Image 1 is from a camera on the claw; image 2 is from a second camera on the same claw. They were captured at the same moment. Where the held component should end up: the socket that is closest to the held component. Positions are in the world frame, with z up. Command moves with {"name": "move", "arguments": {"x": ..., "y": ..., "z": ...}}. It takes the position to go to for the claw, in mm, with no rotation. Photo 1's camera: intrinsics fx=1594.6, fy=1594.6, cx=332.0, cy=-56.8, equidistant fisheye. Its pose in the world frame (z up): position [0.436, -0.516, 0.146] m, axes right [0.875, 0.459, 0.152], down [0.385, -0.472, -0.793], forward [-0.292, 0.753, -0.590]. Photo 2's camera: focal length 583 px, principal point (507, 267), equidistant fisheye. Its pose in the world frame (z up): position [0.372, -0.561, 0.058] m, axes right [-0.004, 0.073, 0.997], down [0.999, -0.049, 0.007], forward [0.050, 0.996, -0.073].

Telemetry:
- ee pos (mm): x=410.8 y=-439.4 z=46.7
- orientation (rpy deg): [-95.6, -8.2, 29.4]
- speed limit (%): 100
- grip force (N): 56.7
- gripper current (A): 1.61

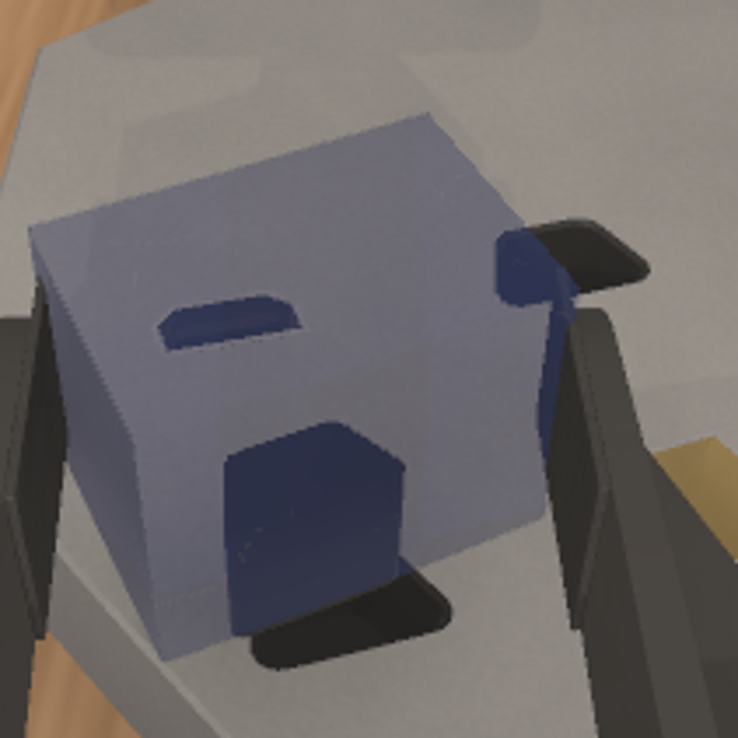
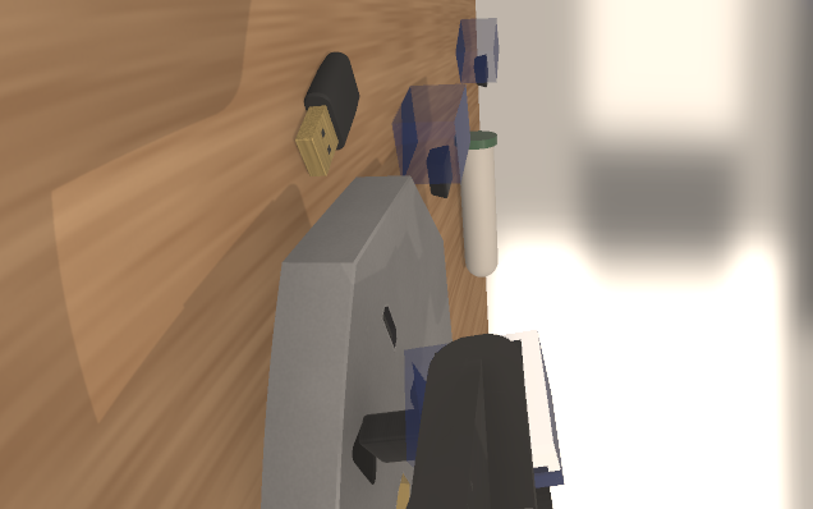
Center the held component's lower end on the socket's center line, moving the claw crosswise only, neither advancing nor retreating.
{"name": "move", "arguments": {"x": 414.7, "y": -438.3, "z": 46.7}}
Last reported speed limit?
100%
